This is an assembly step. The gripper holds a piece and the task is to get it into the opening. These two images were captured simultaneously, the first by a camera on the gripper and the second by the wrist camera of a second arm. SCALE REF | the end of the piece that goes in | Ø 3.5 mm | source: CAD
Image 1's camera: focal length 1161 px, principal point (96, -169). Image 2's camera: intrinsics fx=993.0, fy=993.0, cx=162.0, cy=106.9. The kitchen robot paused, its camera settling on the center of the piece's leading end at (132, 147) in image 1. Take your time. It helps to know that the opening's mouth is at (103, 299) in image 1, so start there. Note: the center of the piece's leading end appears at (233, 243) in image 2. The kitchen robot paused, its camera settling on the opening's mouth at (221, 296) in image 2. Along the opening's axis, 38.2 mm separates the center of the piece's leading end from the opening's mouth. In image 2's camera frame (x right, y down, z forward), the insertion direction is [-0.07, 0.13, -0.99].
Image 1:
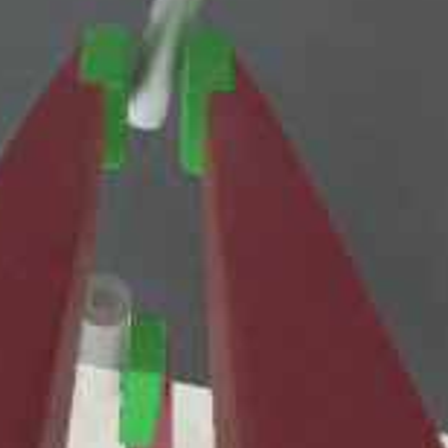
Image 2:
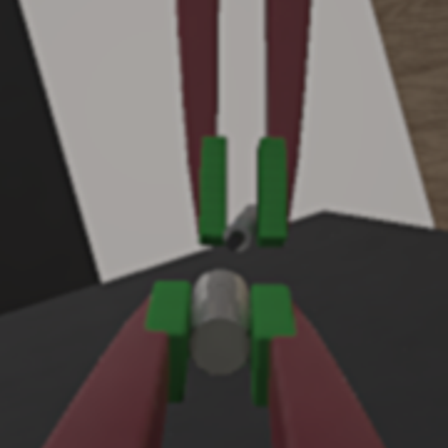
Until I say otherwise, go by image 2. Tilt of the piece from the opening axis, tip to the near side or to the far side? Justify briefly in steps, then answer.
Tip at (233, 243)
30 mm back along its center line: (249, 221)
If it were straight, that would be at (232, 210)
The difference has a component of 10.3 px to the far side
At about 3.97 px/mm, that's 10.3 / 3.97 = 2.6 mm
Its tail end leans asin(2.6 / 30) = 5° that way, so its tip points to the near side
Answer: near side
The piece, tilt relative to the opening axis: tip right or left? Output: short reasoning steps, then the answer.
Tip at (233, 243)
30 mm back along its center line: (249, 221)
If it were straight, that would be at (232, 210)
The difference has a component of 17.2 px right
At about 4.08 px/mm, that's 17.2 / 4.08 = 4.2 mm
Its tail end leans asin(4.2 / 30) = 8° that way, so its tip points left
Answer: left
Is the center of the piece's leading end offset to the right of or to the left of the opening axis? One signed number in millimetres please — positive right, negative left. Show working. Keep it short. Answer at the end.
Tip at (233, 243), opening at (221, 296)
Gap along the axis ≈ 38.2 mm
Pushed straight in, it lands at (233, 299)
Its miss has a component of 12.7 px right
Scale that way ≈ 5.62 px/mm
Offset = 12.7 / 5.62 = 2.3 mm
Answer: +2.3
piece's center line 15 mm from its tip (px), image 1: (155, 73)
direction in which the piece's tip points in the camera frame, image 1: [-0.20, 0.84, 0.50]
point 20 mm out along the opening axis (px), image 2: (221, 264)
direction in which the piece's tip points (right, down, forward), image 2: [-0.21, 0.04, -0.98]
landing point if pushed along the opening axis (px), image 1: (117, 298)
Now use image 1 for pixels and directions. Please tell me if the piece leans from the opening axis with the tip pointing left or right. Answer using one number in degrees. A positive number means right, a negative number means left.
-8
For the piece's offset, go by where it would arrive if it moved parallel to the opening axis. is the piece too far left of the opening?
no
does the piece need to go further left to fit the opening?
yes
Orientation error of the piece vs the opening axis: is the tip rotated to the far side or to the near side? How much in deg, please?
5° to the near side
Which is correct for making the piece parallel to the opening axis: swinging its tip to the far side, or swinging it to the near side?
far side
